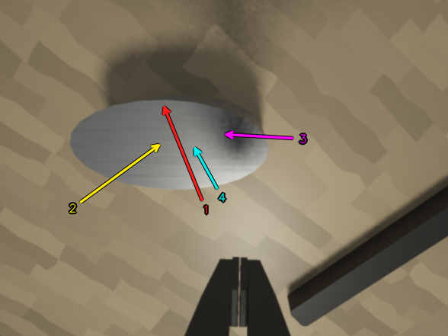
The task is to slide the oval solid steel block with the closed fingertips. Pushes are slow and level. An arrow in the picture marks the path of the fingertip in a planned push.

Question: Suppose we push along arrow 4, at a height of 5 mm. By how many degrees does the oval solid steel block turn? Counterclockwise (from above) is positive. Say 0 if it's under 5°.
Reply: 0
